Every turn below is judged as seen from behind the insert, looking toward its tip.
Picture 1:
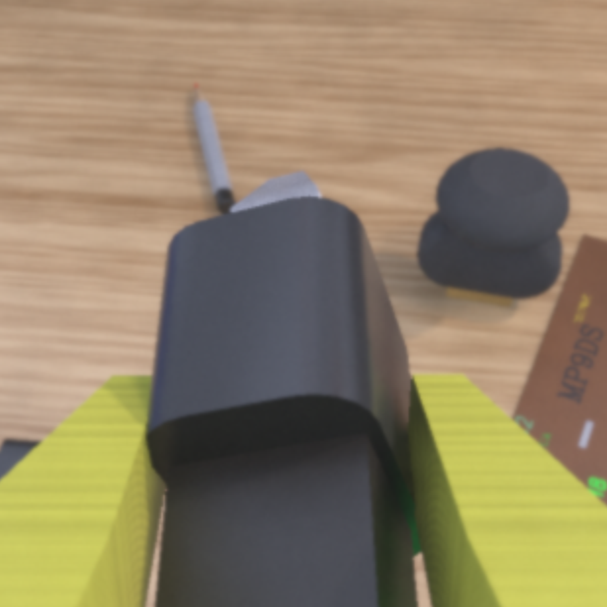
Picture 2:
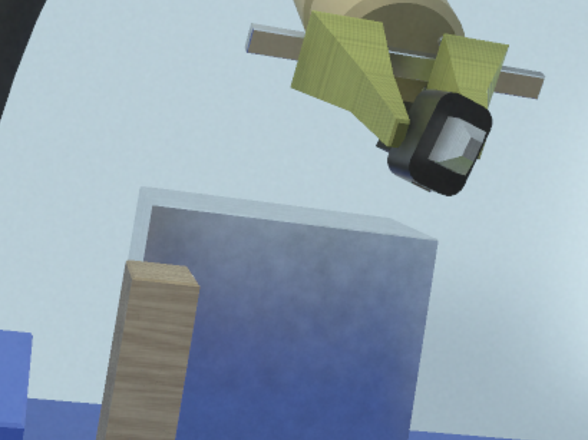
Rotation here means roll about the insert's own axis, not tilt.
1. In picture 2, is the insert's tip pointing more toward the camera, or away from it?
Toward

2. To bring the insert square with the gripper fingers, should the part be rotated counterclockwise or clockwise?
Clockwise

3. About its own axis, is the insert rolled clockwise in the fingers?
No
